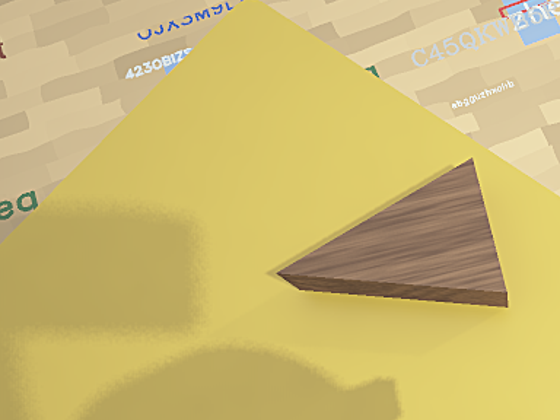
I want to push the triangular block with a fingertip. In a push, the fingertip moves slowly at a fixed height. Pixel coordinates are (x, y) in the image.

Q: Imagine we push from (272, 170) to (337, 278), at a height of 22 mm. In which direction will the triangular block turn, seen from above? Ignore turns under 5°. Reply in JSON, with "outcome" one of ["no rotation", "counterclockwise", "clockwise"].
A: {"outcome": "counterclockwise"}
